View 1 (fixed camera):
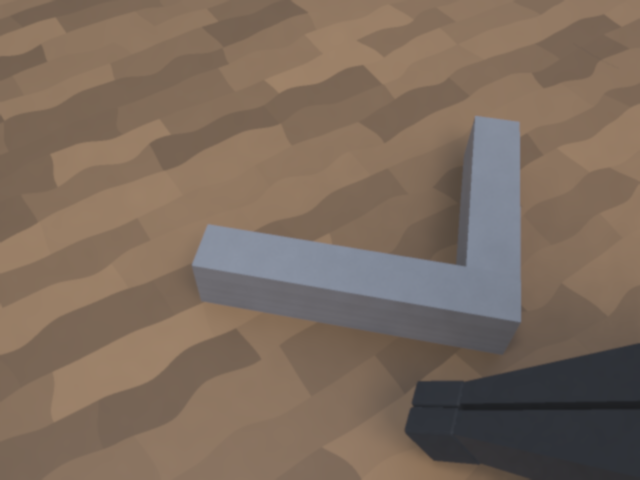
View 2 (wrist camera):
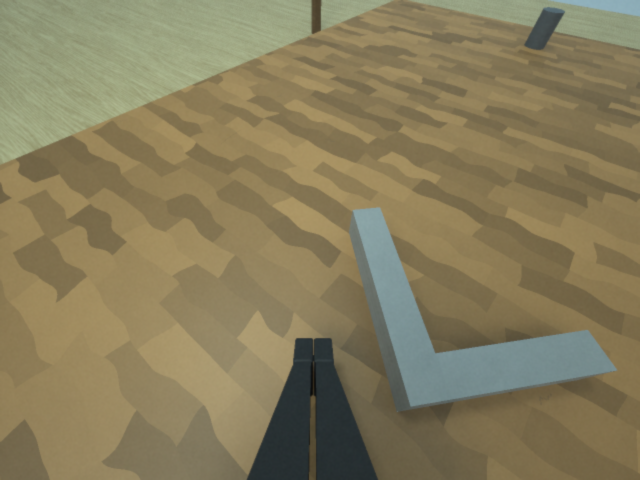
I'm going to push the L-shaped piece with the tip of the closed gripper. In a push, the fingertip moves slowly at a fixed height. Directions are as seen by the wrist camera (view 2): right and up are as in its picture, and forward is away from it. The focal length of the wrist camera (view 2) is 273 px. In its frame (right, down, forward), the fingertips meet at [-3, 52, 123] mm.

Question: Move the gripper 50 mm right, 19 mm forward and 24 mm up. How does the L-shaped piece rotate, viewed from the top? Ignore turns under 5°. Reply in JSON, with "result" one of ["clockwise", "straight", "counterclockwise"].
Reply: {"result": "clockwise"}

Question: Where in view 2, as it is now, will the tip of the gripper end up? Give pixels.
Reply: [410, 293]

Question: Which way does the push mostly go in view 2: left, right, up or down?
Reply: right
